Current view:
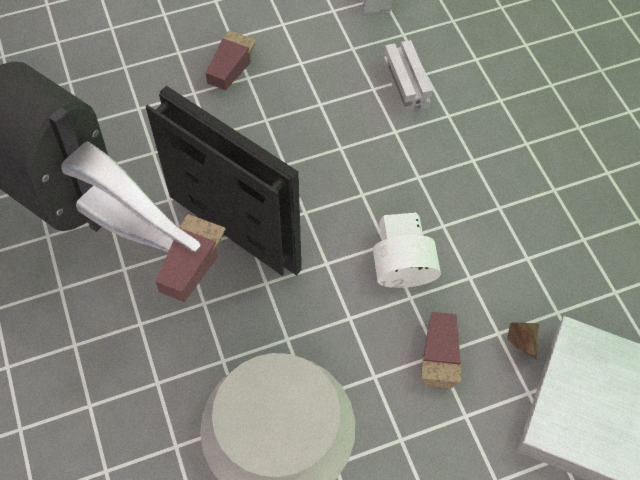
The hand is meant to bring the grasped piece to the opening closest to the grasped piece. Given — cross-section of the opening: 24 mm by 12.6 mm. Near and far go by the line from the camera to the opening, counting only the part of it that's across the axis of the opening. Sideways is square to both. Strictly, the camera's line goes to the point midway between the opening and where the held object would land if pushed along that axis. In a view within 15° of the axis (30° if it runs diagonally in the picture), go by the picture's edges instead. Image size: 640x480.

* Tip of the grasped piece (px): [207, 226]
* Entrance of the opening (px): [250, 192]
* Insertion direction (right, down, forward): [0.61, -0.68, 0.40]
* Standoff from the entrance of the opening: 30.1 mm
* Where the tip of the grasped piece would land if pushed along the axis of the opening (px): [242, 190]

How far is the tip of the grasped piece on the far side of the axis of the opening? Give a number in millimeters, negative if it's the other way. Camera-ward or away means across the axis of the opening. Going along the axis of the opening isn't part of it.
+5.8

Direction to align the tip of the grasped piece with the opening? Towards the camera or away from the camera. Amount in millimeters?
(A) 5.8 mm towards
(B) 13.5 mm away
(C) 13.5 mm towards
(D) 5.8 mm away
A

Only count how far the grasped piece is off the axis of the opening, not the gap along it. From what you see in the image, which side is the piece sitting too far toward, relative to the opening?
The left

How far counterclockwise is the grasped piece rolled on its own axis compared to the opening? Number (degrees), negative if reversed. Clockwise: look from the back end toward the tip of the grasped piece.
0

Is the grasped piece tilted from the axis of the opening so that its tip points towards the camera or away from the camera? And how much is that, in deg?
8° away

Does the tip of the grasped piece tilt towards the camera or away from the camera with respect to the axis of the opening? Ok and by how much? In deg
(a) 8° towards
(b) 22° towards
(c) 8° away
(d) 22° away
c

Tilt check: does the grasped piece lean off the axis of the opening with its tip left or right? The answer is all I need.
Left

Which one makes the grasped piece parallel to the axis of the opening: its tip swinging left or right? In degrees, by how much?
13° right
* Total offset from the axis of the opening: 6.8 mm
